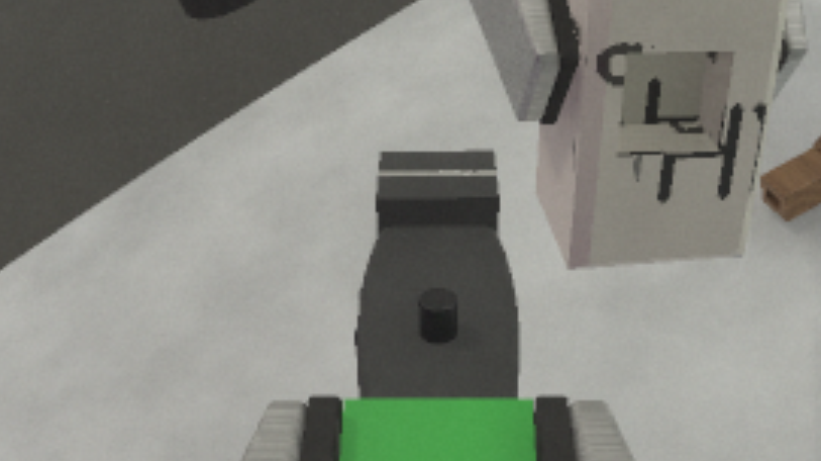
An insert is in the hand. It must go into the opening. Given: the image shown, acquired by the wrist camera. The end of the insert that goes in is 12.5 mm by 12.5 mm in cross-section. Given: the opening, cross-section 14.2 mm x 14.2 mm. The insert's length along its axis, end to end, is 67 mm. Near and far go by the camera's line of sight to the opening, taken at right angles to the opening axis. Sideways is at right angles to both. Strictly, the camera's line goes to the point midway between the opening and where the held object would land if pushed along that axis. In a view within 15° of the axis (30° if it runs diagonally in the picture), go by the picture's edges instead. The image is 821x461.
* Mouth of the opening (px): [675, 103]
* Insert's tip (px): [437, 197]
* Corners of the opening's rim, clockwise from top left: [626, 53], [734, 50], [719, 151], [616, 156]
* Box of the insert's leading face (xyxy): [383, 150, 491, 242]
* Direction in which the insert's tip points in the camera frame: [0.06, -0.57, 0.82]
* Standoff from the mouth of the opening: 11 mm
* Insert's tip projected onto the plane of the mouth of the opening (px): [424, 150]

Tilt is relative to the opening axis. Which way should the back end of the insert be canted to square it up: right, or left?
It should be canted right.

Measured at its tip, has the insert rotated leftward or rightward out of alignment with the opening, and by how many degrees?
Rightward, 6.1°

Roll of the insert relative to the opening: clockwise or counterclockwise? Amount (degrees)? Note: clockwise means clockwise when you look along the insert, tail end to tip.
0.4° counterclockwise

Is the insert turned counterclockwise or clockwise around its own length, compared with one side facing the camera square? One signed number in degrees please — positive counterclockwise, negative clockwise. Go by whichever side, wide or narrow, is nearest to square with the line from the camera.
0.0
